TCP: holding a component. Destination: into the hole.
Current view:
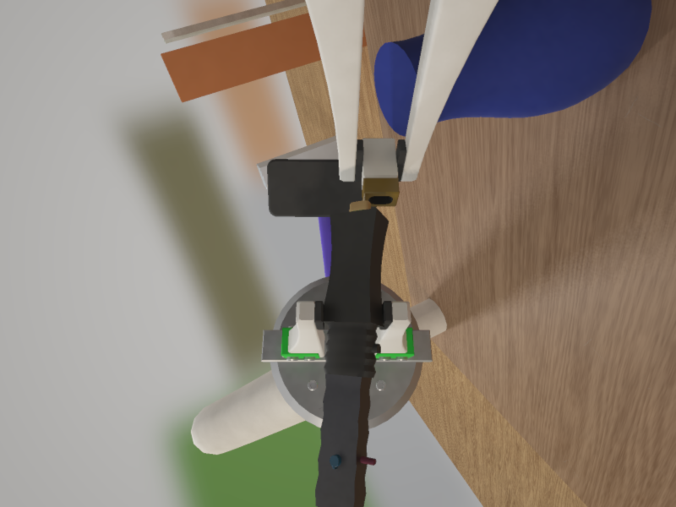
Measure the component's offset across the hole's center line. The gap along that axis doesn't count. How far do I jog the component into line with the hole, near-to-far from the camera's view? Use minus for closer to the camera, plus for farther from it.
+1 mm

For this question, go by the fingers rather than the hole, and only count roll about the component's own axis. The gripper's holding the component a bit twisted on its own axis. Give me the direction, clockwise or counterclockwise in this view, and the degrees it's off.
Counterclockwise, 28°

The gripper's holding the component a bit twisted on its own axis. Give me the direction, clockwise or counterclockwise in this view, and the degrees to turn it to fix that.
Clockwise, 28°

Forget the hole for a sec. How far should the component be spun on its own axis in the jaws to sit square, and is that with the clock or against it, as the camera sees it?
28 degrees with the clock

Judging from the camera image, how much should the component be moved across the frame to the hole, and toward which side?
7 mm toward the right

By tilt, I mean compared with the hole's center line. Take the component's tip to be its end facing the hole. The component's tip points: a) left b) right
b

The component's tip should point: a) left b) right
a

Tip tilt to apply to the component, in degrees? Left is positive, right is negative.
+5°

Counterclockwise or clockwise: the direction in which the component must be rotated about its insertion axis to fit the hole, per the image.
clockwise

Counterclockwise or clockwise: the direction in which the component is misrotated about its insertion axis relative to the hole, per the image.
counterclockwise

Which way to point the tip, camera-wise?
Away from the camera.
